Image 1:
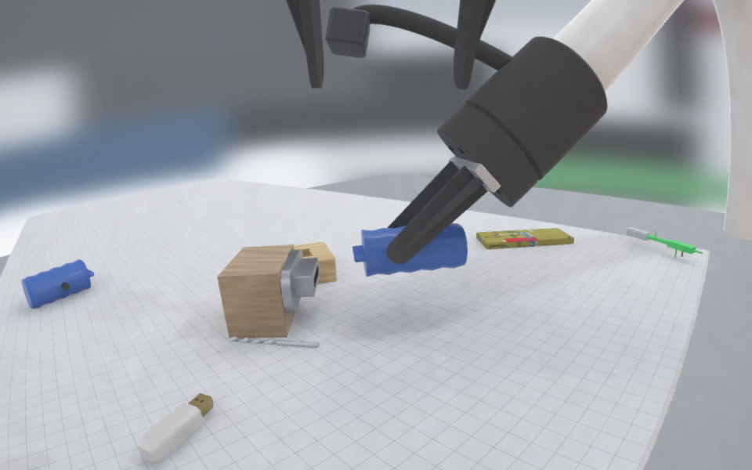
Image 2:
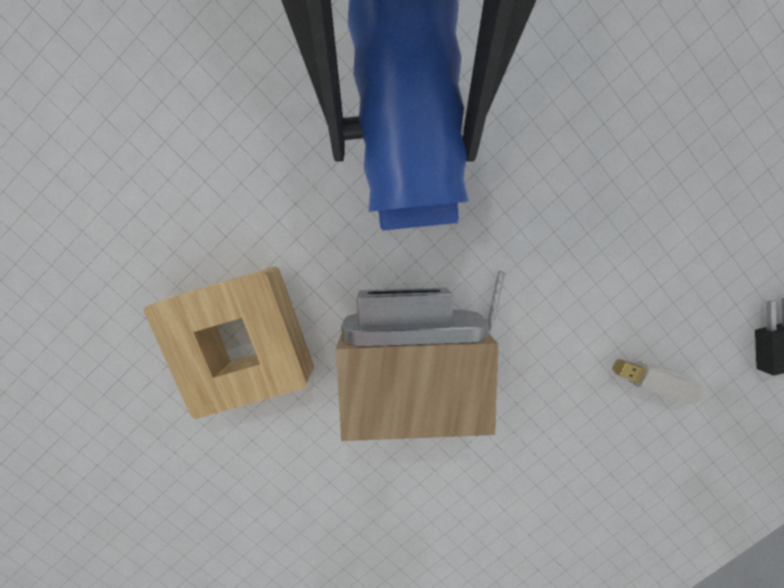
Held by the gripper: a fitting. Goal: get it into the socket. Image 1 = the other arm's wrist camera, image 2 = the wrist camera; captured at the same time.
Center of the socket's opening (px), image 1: (316, 276)
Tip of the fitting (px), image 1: (353, 253)
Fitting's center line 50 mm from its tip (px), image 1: (425, 247)
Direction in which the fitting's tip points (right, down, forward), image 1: [-0.99, 0.09, -0.09]
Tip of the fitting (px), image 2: (419, 226)
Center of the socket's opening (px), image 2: (403, 291)
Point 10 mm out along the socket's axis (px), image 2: (403, 268)
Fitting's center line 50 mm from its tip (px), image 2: (407, 78)
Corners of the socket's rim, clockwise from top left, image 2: (367, 291), (439, 289), (441, 292), (367, 294)
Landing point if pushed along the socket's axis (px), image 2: (420, 299)
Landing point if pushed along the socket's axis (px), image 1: (313, 256)
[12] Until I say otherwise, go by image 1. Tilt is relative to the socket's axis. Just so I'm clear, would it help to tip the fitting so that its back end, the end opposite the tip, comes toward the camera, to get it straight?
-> Yes
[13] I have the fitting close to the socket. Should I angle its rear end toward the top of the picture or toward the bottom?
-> Bottom
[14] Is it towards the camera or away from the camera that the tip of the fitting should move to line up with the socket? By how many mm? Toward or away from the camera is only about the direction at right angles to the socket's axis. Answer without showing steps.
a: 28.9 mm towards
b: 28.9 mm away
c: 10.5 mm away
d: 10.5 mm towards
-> c
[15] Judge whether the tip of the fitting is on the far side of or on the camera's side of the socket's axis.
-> Camera's side
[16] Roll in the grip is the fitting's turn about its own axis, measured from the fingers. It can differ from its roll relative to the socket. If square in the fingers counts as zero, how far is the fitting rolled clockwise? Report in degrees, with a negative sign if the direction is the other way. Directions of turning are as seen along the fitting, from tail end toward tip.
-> 0
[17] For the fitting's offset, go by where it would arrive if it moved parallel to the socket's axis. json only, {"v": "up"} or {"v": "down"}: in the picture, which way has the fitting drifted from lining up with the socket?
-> {"v": "up"}
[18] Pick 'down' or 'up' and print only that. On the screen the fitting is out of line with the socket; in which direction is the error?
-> up
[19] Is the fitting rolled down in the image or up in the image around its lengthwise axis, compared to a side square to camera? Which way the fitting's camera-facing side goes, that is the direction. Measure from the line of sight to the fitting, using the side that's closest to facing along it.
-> Down
